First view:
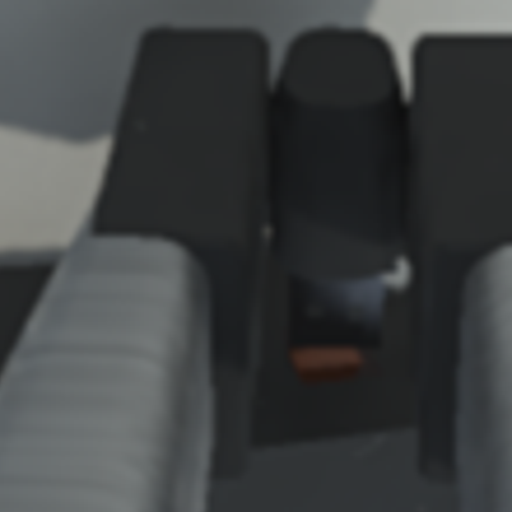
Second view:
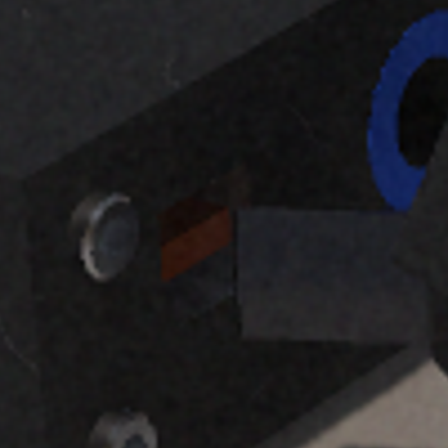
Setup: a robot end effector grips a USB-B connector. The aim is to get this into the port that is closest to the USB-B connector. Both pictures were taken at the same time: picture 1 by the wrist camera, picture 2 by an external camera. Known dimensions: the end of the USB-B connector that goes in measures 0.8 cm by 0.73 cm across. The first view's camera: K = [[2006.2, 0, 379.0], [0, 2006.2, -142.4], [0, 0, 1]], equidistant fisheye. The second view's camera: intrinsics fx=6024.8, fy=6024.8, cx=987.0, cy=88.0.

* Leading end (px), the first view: [335, 318]
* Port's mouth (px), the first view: [327, 350]
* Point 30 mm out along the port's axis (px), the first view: [422, 93]
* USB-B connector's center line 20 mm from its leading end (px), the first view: [338, 170]
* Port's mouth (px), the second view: [207, 247]
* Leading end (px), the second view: [258, 271]
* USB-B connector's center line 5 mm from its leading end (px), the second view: [341, 273]
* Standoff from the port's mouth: 3.6 mm
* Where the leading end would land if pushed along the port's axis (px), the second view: [207, 257]
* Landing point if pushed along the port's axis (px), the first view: [325, 346]

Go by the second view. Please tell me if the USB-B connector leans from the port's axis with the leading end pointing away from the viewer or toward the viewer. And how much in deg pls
13° toward

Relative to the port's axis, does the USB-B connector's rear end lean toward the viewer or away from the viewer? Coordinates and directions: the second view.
Away

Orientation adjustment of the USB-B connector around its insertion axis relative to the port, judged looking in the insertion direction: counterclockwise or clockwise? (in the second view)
counterclockwise
